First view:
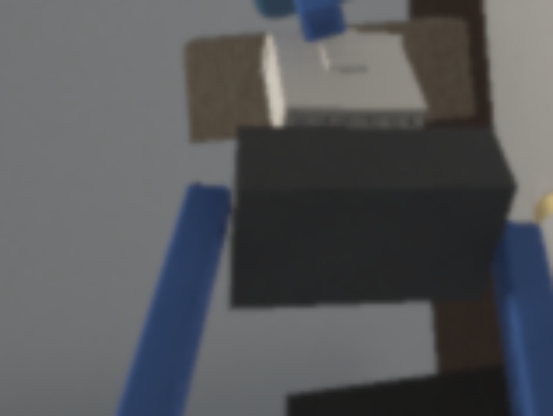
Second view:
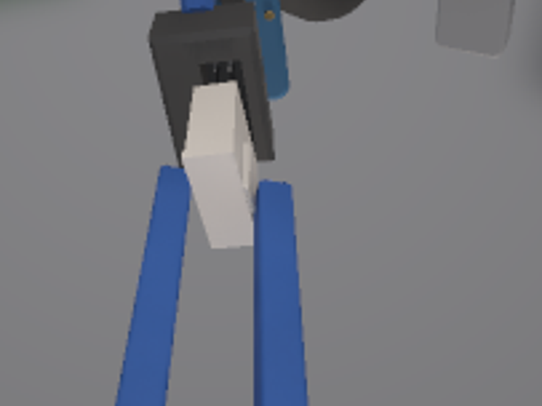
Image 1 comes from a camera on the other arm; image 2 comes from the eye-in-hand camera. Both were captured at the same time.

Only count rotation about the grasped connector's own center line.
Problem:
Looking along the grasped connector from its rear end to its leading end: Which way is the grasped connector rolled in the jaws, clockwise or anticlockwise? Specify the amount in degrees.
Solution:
anticlockwise, 20.3°

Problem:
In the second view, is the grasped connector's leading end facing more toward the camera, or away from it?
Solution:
away
